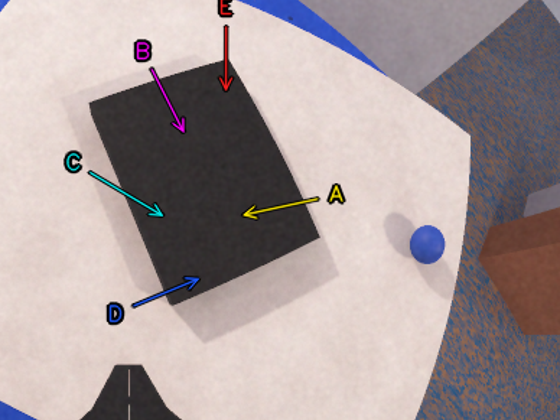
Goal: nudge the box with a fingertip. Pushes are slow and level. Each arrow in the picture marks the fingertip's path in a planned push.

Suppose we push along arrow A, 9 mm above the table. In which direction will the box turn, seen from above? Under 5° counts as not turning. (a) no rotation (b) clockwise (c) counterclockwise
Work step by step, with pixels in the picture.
The push goes from [317, 199] to [244, 214].
In the picture, it goes mostly left.
The center of mass is at [203, 171].
The push's line passes below the center of mass.
Pushing left, below the center of mass, turns it clockwise.
Answer: b
